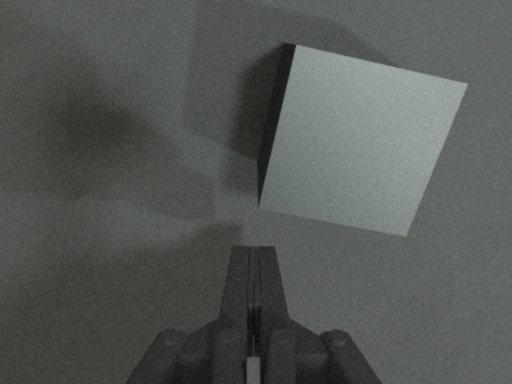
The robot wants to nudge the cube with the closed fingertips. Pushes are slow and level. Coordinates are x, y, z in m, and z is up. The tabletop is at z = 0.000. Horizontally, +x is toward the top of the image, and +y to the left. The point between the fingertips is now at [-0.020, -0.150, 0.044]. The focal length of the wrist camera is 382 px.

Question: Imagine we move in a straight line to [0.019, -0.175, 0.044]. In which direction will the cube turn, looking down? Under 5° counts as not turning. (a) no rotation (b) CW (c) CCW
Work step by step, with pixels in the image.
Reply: The push goes from [253, 269] to [321, 179].
In the image, it goes mostly up.
The center of mass is at [339, 131]. Projected to the push's height, it's at [349, 142].
The push's line passes through the center of mass.
Pushing up, through the center of mass, slides it with almost no turn.
Answer: a
